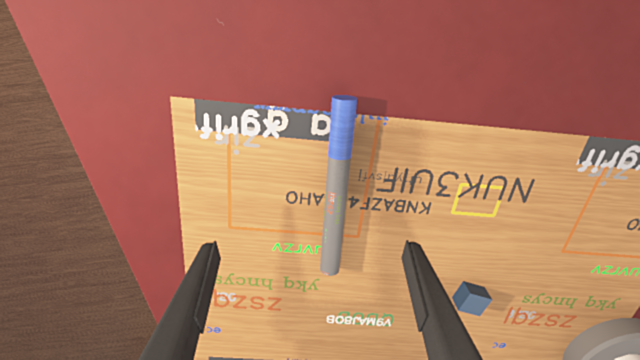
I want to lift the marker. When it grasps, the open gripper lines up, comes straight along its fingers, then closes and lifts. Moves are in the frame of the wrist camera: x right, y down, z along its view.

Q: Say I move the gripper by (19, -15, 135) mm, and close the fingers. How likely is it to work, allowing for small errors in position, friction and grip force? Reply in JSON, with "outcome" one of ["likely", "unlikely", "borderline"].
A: {"outcome": "likely"}

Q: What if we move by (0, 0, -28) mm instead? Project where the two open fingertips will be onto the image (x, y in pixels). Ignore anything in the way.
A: (186, 271) and (429, 270)

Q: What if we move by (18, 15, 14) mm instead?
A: (279, 283) and (443, 282)
